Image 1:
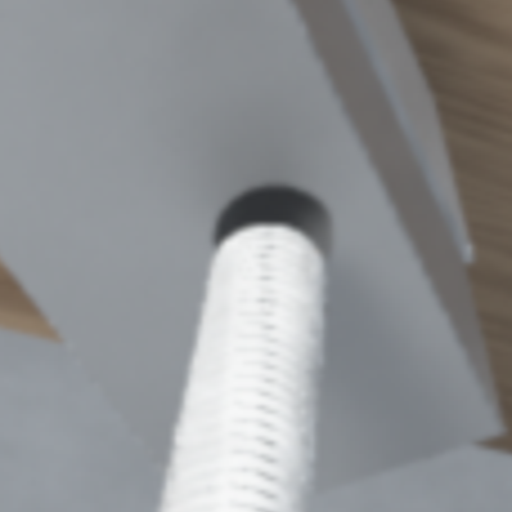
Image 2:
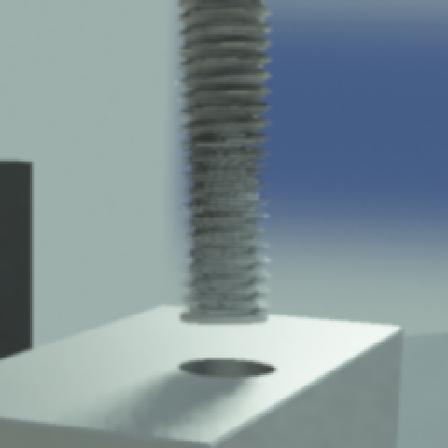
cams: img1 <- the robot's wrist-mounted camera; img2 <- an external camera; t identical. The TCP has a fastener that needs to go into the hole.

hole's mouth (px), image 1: (274, 237)
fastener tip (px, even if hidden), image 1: (270, 273)
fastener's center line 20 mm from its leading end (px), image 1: (257, 359)
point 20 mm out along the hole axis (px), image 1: (276, 321)
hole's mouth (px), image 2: (227, 367)
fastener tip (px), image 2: (223, 322)
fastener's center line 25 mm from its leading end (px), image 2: (224, 173)
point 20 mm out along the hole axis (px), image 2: (231, 251)
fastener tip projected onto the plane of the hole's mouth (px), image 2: (222, 367)
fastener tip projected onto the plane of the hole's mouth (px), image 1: (269, 241)
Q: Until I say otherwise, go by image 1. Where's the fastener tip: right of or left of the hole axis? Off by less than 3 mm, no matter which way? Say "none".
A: none
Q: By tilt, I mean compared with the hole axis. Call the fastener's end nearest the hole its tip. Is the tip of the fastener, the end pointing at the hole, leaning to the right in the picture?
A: Yes
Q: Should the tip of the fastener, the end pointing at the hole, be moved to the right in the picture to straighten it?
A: No
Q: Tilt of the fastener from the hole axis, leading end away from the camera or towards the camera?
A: away
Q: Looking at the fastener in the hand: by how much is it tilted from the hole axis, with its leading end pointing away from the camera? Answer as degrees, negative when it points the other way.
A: 3
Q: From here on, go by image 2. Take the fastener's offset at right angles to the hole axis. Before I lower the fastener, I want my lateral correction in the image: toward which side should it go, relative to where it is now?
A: The right.
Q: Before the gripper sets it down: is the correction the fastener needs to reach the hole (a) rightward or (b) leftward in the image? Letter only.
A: a
